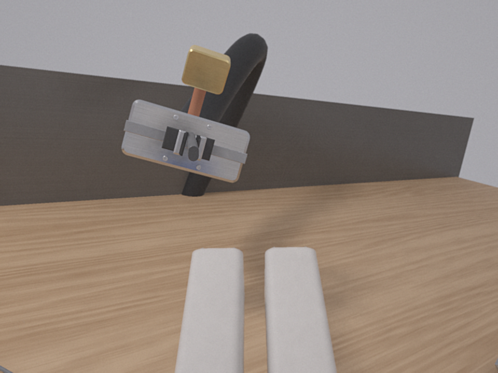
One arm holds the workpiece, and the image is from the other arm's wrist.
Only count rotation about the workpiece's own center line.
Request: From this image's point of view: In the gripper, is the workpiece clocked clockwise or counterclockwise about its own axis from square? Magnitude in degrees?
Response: Counterclockwise, 13 degrees
